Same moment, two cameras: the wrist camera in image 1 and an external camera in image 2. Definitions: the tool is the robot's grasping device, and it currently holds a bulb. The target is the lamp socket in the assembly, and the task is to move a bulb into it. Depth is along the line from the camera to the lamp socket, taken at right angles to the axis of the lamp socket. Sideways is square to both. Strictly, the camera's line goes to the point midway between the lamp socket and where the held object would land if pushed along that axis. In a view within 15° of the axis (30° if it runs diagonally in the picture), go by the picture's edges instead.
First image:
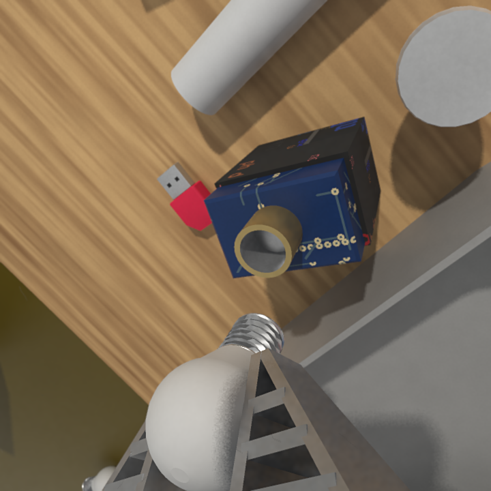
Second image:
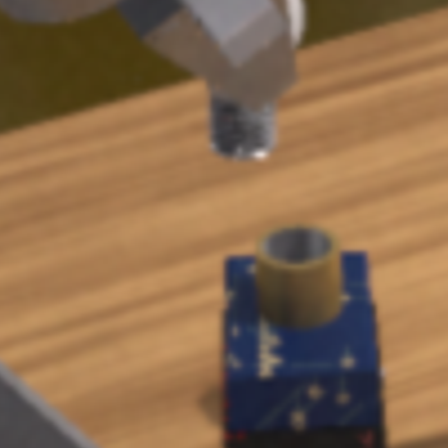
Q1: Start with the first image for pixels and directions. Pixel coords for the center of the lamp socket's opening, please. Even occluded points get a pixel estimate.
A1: [262, 251]

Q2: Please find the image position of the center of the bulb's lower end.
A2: [259, 334]

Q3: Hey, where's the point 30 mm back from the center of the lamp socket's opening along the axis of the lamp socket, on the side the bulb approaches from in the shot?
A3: [219, 319]

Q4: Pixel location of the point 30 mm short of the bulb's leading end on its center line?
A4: [198, 442]

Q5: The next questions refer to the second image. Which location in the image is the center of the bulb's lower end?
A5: [242, 145]

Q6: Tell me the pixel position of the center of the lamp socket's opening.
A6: [297, 245]

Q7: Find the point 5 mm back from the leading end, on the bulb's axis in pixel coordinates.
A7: [242, 121]

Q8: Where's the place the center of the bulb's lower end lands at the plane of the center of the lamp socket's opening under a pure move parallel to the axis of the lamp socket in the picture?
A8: [248, 259]

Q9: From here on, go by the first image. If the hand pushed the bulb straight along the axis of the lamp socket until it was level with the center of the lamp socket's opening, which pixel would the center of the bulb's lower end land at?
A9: [286, 279]

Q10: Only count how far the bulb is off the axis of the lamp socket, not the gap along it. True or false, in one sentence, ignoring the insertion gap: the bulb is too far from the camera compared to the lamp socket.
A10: True, it is too far from the camera.

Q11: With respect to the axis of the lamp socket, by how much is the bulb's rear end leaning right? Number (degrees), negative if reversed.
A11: -3

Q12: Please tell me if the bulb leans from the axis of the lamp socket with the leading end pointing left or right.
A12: right

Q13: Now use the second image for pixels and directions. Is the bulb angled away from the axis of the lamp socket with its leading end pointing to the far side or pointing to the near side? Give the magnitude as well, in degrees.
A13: near side, 2°
